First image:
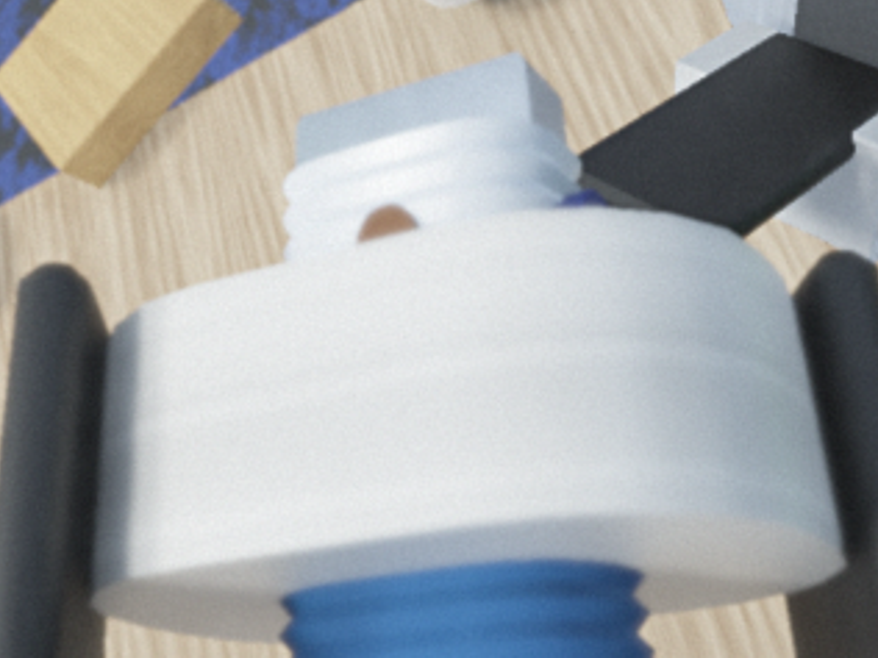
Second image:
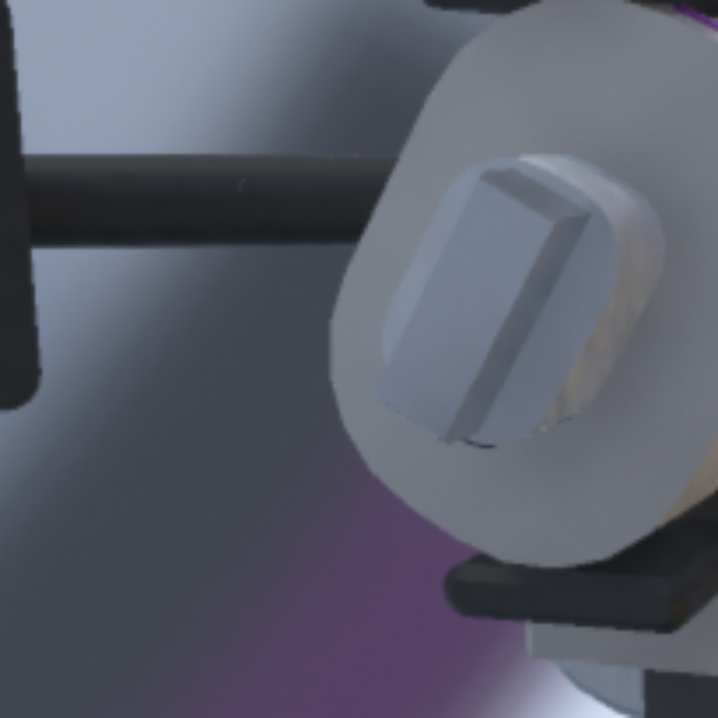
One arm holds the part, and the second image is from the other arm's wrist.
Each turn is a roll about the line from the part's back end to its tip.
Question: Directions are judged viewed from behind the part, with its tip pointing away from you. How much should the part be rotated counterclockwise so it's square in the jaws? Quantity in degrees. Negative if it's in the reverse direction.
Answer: -30.6
